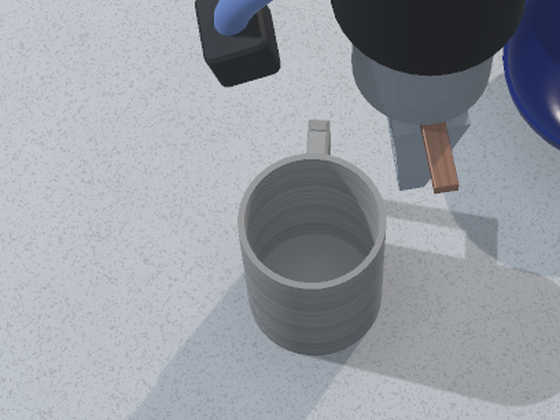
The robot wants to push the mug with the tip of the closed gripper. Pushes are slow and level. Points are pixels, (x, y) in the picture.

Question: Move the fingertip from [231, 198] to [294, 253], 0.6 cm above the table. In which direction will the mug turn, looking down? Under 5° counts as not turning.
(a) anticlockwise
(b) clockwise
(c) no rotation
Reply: c
